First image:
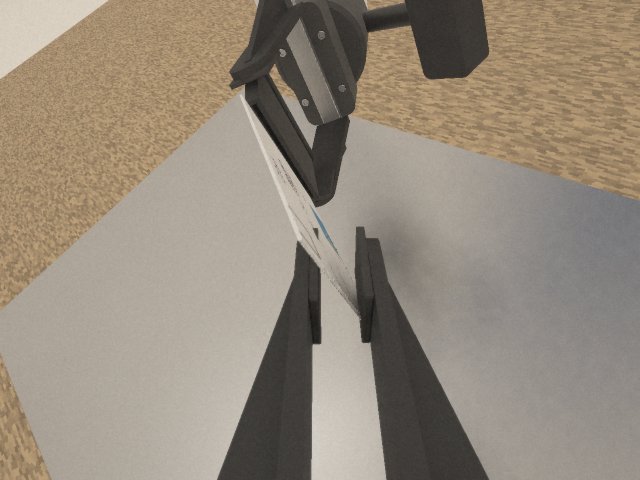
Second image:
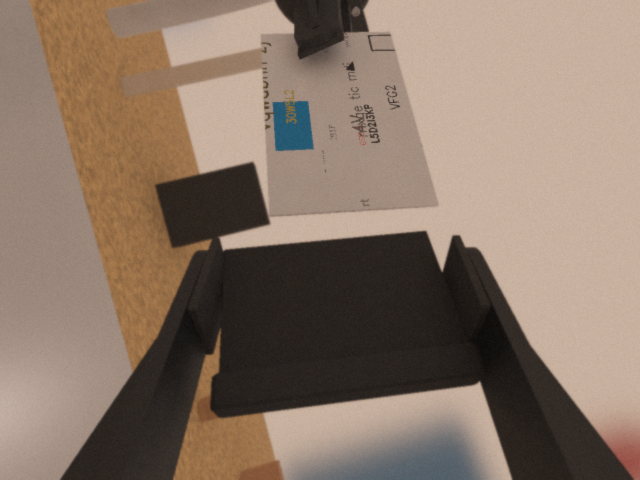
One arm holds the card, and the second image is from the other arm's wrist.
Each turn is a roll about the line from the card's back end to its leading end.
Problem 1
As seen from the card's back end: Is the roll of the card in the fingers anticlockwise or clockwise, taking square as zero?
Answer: anticlockwise

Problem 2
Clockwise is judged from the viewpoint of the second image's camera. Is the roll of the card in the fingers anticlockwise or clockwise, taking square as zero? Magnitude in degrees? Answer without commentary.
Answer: 24.5 deg clockwise

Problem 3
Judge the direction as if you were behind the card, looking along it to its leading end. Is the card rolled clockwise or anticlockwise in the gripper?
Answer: anticlockwise

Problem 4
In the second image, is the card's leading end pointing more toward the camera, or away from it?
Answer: toward
